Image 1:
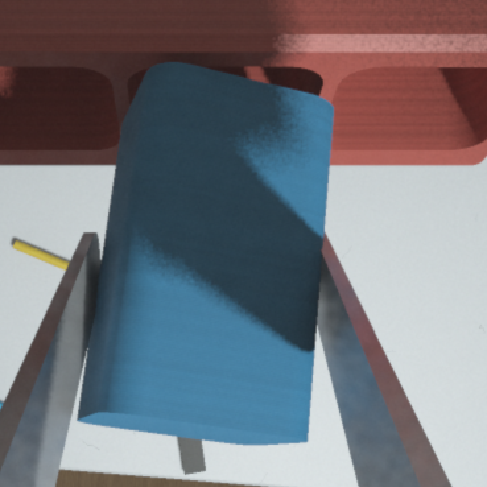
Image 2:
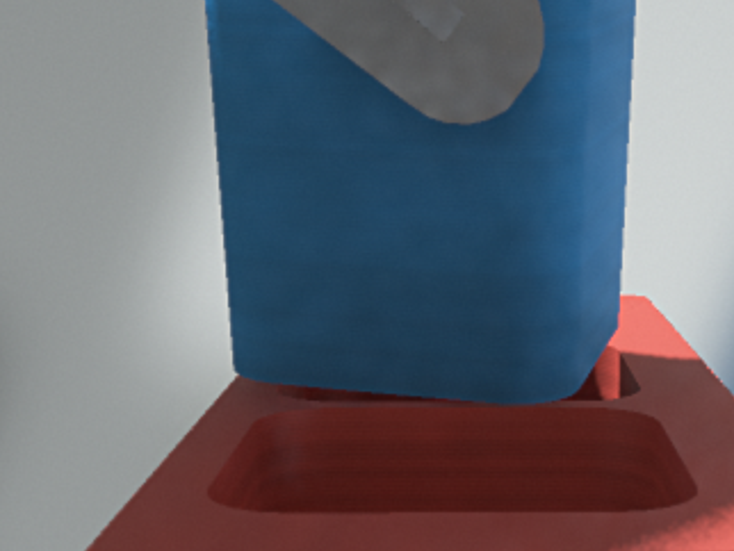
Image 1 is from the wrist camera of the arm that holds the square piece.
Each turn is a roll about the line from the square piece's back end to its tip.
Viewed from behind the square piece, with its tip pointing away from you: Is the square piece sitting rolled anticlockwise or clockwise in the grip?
Clockwise

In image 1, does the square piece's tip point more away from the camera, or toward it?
Away
